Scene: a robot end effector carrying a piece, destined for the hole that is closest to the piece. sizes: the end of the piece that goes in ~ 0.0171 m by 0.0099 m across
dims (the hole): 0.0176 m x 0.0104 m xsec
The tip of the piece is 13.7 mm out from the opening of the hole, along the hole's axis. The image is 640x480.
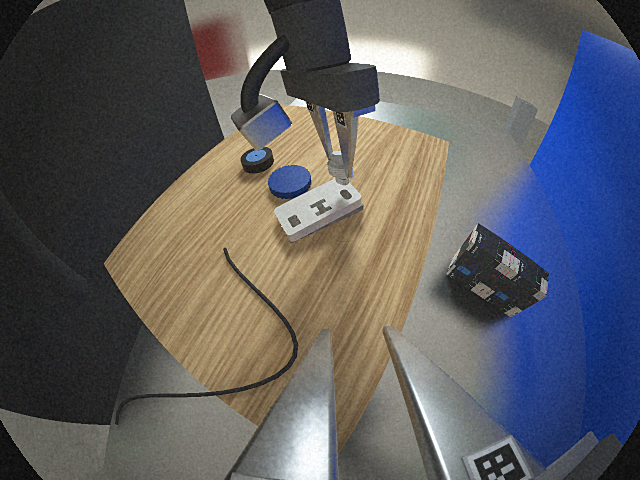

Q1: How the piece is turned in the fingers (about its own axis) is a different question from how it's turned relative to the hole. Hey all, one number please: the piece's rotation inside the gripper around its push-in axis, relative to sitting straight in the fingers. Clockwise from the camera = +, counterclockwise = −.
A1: -20.3°
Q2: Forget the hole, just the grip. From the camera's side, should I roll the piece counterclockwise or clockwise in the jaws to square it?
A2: clockwise
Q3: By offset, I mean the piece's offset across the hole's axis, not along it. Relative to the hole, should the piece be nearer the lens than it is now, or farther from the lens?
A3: Nearer
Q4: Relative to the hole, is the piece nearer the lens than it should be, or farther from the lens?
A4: Farther
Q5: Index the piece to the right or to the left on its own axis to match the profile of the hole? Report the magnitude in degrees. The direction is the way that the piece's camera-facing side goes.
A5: Left, 20.3 degrees
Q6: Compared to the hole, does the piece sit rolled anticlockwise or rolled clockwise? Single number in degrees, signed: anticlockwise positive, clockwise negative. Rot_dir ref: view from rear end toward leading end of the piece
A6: 20.3
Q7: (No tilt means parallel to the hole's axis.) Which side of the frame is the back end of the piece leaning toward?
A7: Left
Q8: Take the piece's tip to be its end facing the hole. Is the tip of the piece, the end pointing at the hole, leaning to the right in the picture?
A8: Yes
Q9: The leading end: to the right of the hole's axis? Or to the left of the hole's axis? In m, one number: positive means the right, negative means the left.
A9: -0.0026
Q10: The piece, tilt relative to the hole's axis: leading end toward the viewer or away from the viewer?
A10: Toward
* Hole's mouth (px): (345, 194)
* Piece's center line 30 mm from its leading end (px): (338, 160)
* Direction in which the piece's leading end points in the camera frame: [0.20, 0.62, 0.76]
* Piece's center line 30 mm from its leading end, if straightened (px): (340, 162)
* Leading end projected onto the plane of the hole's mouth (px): (343, 190)
